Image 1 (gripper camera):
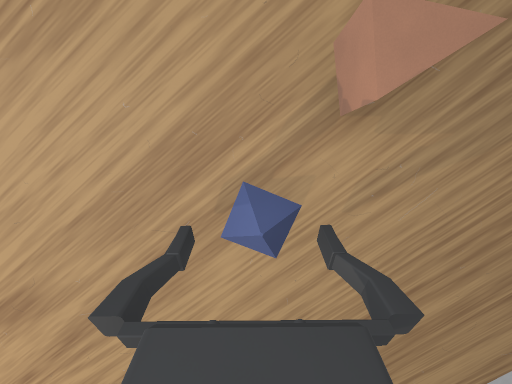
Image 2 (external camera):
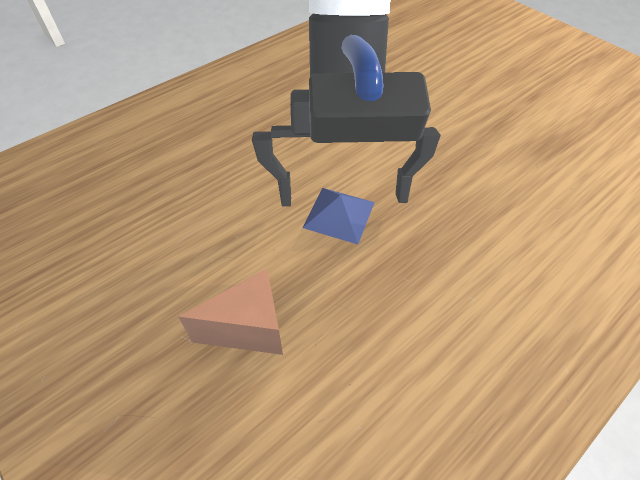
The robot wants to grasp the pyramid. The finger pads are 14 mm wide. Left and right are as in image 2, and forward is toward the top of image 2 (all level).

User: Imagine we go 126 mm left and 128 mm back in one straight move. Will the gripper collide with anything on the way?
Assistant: Yes
